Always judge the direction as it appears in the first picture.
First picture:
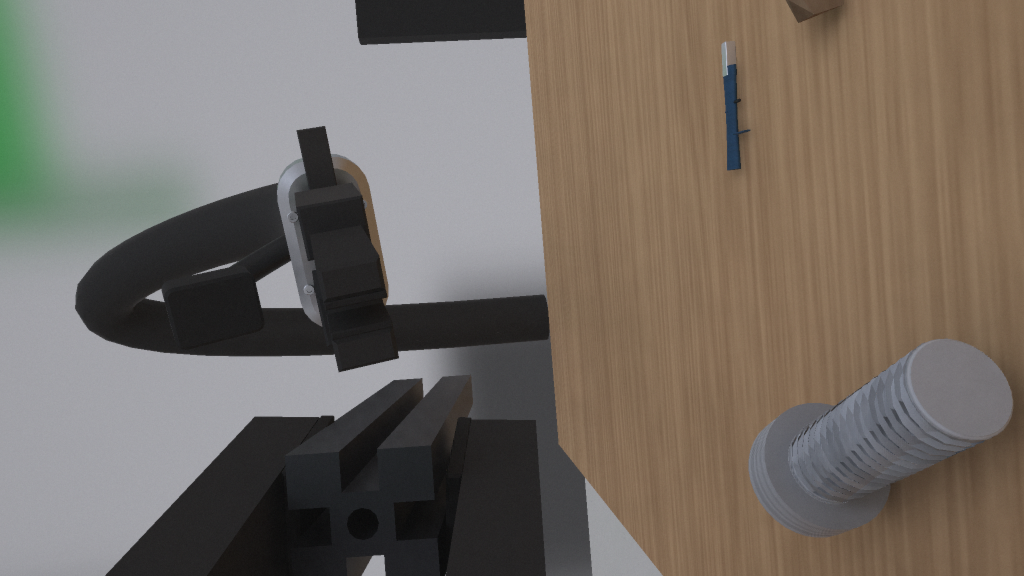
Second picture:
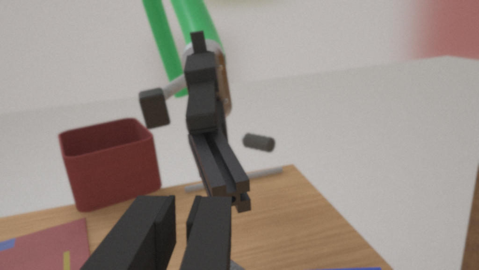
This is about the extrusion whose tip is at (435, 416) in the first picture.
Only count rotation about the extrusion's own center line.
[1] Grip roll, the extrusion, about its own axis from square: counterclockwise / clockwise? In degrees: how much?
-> 5° counterclockwise
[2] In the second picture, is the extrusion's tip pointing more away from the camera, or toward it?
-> Toward
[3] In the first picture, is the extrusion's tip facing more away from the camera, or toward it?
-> Away
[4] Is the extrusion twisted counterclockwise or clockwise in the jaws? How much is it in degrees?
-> 5° counterclockwise
